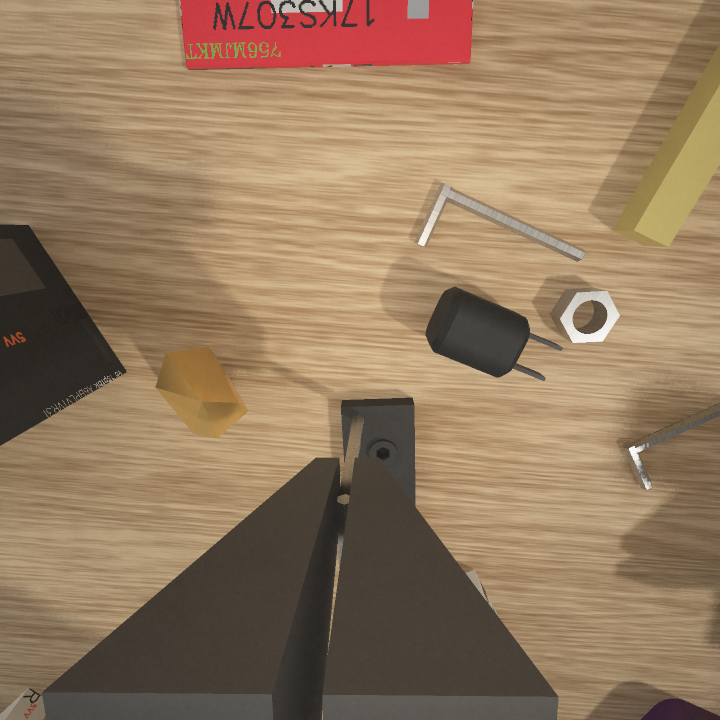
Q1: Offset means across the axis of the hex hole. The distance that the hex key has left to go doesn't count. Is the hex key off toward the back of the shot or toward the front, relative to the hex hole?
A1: Toward the front
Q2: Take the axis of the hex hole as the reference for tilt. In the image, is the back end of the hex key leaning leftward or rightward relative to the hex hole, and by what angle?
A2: Leftward, 2°
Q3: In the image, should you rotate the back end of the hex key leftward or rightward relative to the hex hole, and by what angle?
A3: Rightward, 2°
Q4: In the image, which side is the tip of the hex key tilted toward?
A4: Right
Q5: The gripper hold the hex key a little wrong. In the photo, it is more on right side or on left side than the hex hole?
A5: Left side
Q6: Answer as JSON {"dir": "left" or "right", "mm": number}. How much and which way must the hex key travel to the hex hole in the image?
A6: {"dir": "right", "mm": 10.1}
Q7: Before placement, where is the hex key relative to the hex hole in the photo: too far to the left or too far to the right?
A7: It's too far to the left.
